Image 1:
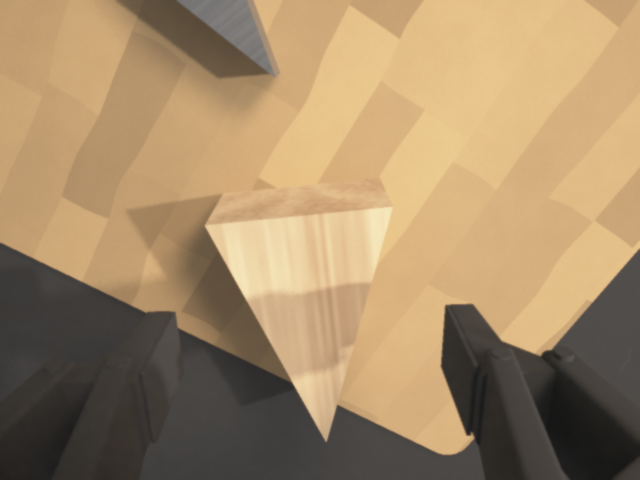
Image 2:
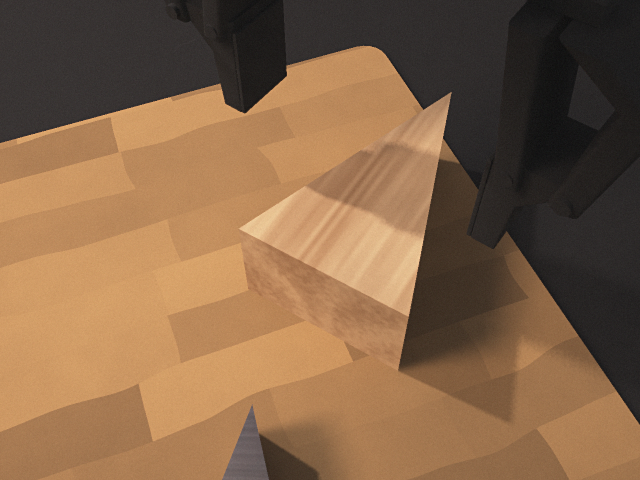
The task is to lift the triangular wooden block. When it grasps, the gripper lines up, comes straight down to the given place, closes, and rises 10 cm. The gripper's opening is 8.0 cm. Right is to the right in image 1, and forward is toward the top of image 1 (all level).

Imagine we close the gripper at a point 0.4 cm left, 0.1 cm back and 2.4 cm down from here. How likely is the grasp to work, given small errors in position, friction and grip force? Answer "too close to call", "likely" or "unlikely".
unlikely
